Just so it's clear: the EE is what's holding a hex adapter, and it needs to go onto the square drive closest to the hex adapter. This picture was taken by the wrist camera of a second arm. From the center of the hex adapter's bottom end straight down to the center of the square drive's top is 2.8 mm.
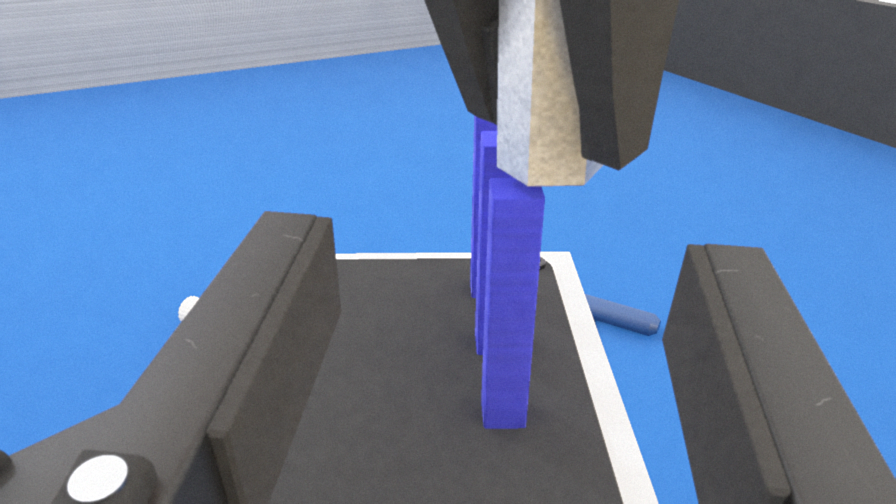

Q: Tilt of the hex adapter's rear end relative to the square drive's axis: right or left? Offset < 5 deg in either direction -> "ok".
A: ok
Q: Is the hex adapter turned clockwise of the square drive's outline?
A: Yes.
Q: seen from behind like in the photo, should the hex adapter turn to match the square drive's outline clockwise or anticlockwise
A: anticlockwise
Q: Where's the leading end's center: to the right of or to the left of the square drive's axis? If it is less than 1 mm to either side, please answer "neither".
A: right
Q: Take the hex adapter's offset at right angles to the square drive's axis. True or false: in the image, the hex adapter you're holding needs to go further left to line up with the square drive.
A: True
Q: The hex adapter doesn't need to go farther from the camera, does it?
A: No, it doesn't.
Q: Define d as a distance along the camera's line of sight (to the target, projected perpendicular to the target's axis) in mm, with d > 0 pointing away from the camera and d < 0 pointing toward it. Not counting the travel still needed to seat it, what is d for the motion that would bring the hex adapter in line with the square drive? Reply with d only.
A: -4.4
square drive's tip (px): (516, 188)
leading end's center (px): (550, 166)
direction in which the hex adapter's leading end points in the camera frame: [0.02, 0.86, 0.51]
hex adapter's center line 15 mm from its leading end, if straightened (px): (556, 88)
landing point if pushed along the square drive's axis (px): (548, 180)
